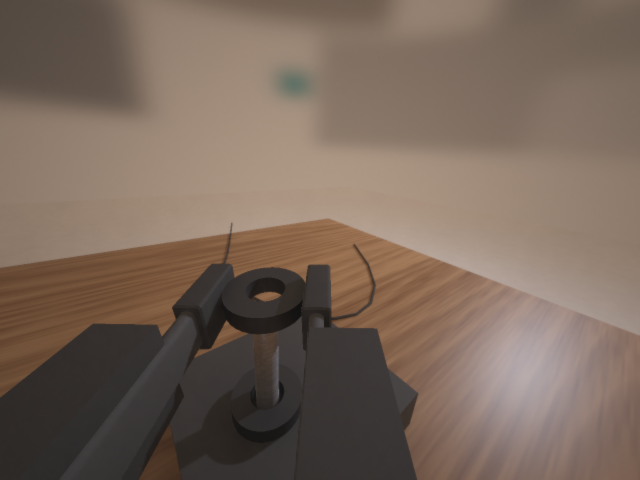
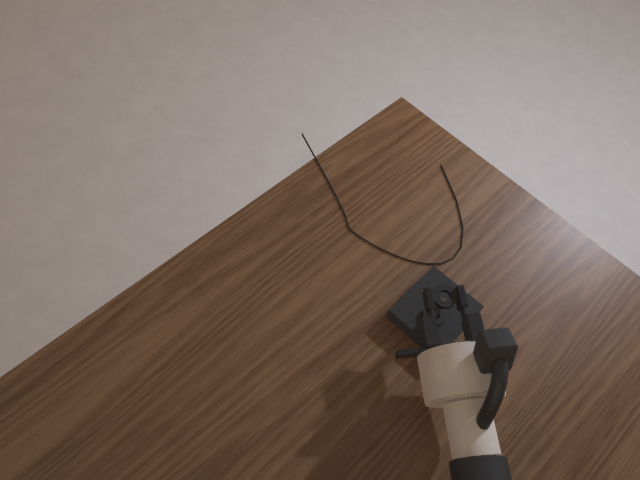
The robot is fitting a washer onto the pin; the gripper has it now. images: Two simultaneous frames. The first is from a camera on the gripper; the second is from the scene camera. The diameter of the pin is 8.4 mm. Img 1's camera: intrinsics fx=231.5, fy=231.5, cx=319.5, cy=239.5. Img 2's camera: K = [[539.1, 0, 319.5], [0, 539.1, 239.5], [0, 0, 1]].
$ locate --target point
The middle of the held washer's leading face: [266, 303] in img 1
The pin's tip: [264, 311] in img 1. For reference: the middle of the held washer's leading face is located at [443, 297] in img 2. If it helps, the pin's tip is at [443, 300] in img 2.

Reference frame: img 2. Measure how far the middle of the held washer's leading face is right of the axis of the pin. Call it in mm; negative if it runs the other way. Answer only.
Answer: 0
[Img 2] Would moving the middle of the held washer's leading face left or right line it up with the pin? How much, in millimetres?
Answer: 0 mm
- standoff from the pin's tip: 1 mm
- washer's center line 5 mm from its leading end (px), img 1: [265, 291]
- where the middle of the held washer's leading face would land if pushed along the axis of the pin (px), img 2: [443, 297]
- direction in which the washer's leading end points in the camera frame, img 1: [-0.03, 0.91, 0.42]
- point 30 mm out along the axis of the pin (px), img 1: [261, 222]
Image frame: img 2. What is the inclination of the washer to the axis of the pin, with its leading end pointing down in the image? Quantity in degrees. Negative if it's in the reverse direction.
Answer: -4
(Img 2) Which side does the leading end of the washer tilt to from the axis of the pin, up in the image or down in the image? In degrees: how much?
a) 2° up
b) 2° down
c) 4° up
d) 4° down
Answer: c
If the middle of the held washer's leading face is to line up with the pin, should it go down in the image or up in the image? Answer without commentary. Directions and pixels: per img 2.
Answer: down
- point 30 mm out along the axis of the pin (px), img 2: [451, 287]
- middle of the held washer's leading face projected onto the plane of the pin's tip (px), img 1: [266, 306]
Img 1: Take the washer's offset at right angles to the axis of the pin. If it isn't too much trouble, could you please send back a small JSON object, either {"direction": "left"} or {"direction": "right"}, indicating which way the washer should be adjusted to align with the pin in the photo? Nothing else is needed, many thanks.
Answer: {"direction": "left"}
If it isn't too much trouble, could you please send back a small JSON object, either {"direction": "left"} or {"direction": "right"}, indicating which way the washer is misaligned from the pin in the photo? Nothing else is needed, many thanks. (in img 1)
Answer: {"direction": "right"}
